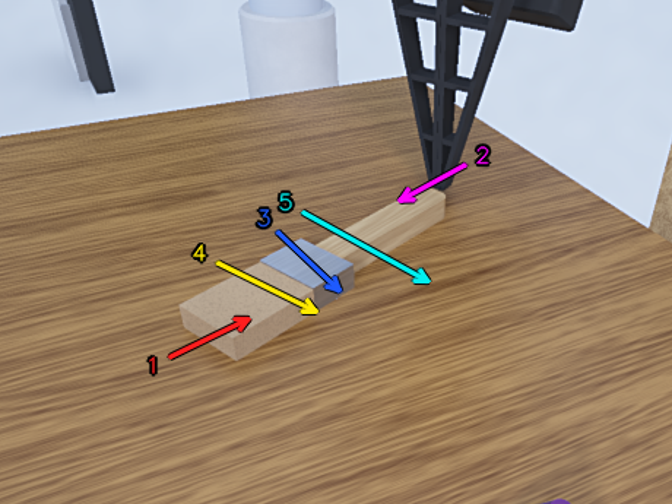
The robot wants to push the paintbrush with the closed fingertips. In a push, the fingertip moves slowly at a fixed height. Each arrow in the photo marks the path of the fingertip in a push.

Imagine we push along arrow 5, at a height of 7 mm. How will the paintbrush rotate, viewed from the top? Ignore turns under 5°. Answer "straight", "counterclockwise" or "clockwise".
clockwise
